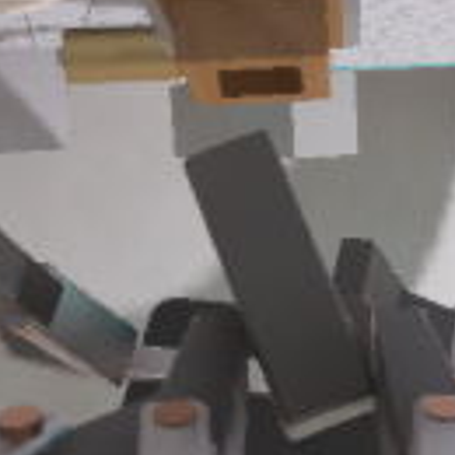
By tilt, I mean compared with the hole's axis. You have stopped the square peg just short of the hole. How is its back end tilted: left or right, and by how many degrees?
Right, 19°
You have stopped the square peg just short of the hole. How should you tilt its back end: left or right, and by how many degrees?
Left, 19°
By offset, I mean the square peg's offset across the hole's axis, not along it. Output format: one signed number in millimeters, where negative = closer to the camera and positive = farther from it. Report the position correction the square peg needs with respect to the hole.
3.5
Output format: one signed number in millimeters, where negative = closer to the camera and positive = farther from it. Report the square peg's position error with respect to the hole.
-3.5
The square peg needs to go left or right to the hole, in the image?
Right
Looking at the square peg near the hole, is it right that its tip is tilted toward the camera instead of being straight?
No
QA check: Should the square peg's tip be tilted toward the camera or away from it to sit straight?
The tip should be tilted 12° toward the camera.
